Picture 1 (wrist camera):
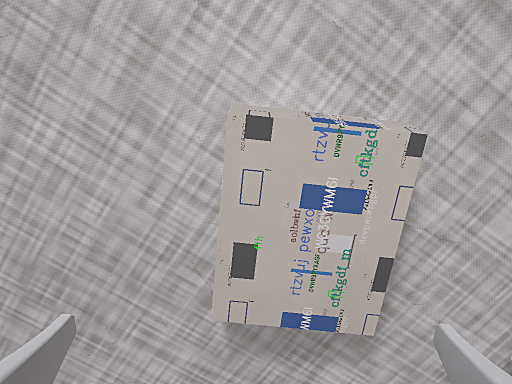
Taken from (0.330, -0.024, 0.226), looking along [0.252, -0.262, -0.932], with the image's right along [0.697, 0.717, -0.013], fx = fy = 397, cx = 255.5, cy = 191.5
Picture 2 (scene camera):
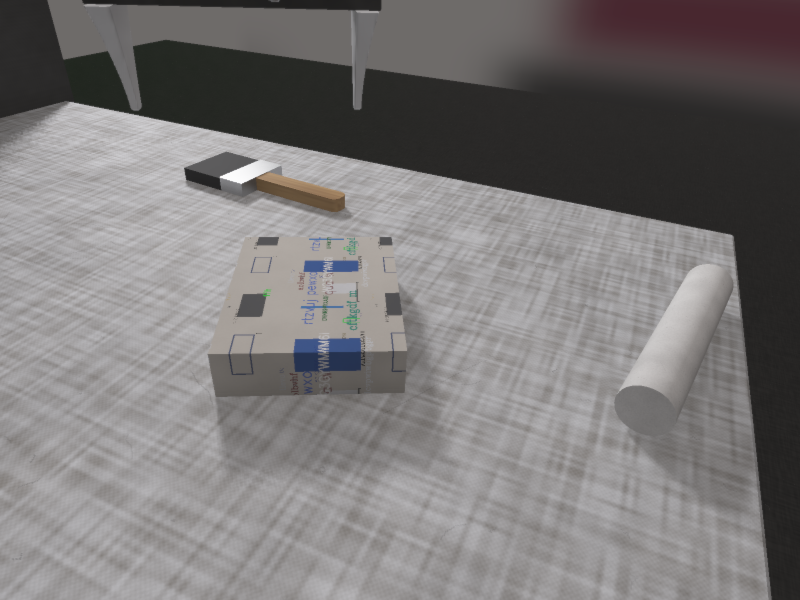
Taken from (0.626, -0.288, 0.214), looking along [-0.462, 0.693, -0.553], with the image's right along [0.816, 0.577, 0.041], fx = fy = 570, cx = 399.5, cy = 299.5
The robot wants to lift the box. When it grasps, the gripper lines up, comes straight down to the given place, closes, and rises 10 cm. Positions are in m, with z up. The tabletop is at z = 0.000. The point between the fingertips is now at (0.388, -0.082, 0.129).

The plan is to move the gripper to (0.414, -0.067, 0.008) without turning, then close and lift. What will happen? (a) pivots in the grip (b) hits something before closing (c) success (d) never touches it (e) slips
c

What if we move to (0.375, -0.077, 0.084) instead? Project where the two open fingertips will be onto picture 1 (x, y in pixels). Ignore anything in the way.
(105, 220) and (380, 227)

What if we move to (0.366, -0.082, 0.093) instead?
(69, 223) and (360, 230)

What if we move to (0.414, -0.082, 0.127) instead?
(144, 367) and (480, 376)

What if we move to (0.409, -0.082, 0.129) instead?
(129, 363) and (474, 371)

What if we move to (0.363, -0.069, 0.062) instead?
(114, 170) and (364, 176)

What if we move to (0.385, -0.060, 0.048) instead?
(172, 179) and (400, 184)

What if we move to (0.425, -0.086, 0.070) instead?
(190, 290) and (423, 295)
